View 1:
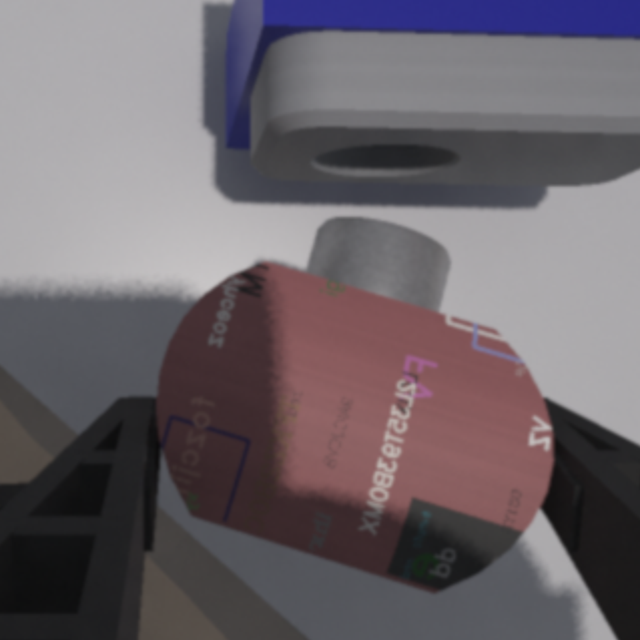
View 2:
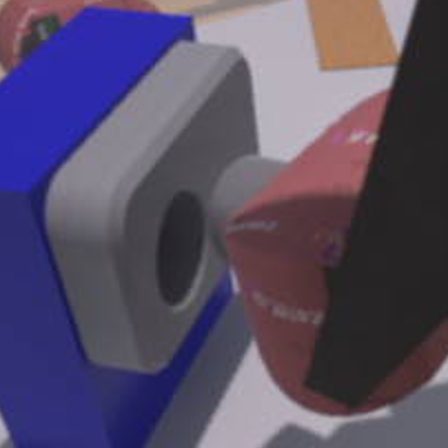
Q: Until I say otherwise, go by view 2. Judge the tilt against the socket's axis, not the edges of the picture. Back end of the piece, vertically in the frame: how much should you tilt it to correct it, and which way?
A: 4.9°, up
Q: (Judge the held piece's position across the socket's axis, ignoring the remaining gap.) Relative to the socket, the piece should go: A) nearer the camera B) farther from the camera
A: B
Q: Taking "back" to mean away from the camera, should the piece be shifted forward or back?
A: back
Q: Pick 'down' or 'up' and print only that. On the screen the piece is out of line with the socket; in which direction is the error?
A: up
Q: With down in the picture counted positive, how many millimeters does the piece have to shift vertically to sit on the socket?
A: 8.1 mm
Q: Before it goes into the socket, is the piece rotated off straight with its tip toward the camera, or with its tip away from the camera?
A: It's rotated with its tip away from the camera.
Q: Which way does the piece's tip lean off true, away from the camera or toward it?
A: Away
